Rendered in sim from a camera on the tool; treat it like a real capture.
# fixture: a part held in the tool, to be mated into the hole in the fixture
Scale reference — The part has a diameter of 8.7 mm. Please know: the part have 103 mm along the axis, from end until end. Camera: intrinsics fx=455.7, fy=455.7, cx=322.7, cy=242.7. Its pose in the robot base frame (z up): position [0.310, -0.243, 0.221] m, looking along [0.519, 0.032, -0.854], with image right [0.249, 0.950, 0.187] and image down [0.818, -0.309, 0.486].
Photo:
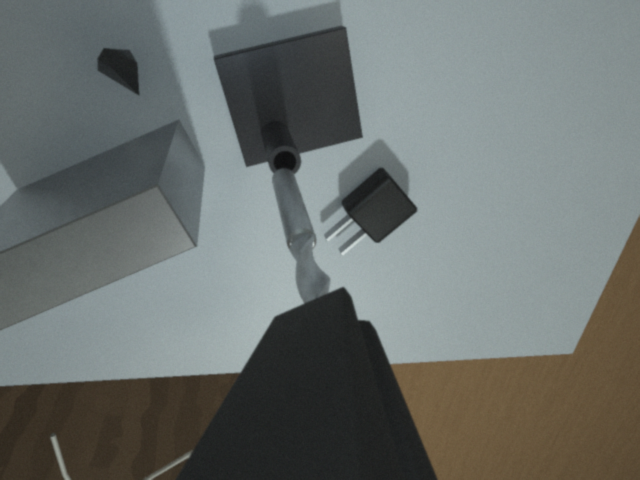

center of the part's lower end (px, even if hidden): (283, 178)
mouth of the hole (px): (284, 162)
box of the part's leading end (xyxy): [274, 169, 292, 187]
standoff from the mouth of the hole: 14 mm
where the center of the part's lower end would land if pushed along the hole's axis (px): (279, 165)
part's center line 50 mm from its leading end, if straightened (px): (303, 244)
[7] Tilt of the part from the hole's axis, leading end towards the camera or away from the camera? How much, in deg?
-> towards, 2 deg
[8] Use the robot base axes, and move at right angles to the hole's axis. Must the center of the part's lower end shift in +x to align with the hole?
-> no
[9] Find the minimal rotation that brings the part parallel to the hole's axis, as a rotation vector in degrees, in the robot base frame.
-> [0, -2, 0]
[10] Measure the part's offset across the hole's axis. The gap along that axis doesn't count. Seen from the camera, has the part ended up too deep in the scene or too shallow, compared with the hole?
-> Too deep
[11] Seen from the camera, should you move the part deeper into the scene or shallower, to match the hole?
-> Shallower
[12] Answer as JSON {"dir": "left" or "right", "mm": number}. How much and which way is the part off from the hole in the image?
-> {"dir": "left", "mm": 3}
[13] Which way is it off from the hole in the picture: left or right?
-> Left
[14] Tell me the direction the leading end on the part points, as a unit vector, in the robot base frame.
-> [-0.03, 0.01, -1.00]
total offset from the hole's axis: 3 mm
